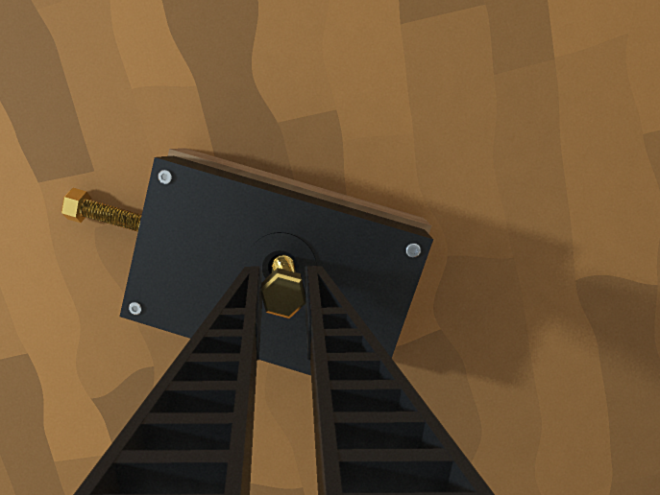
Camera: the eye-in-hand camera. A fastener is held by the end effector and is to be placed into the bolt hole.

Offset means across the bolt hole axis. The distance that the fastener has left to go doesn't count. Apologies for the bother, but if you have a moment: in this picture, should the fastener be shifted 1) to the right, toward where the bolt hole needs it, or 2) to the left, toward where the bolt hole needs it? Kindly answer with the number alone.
2
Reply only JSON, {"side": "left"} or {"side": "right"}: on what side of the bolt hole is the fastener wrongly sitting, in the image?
{"side": "right"}
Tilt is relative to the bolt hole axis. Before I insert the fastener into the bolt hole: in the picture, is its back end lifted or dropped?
Dropped
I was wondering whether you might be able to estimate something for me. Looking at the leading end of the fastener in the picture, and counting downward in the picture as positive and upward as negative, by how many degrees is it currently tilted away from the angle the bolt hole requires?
-2°
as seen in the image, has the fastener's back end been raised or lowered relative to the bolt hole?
it's been lowered.
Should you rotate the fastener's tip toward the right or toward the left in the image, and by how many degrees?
Toward the right, 6°
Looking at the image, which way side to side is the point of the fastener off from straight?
Left
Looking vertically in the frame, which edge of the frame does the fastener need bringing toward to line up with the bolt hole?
The bottom edge
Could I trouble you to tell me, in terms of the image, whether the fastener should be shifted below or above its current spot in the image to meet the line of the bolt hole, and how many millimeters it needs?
Below, 1.3 mm
